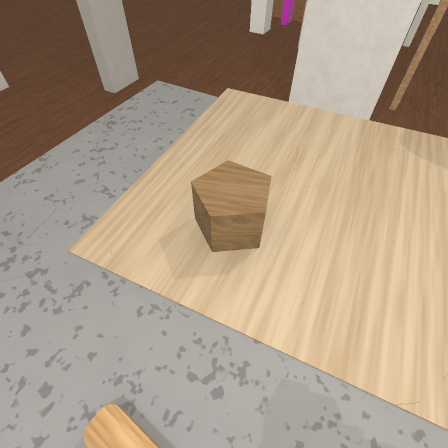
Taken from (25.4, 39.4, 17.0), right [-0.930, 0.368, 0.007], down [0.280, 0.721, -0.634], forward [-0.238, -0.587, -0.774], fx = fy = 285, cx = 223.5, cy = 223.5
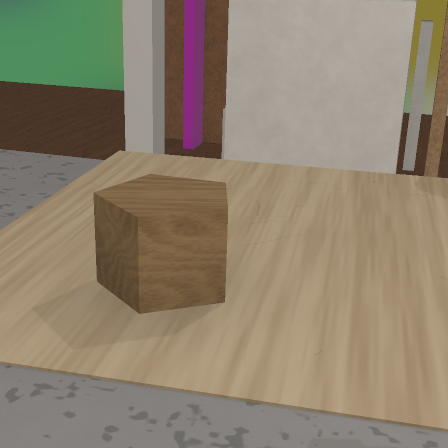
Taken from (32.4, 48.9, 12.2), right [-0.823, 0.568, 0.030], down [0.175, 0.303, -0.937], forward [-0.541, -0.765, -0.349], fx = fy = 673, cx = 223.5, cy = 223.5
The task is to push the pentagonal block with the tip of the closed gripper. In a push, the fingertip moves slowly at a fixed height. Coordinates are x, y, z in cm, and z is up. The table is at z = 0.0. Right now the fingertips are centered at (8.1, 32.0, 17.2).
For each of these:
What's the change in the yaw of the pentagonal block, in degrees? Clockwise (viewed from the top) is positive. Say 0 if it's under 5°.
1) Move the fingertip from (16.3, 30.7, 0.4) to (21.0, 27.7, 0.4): 46
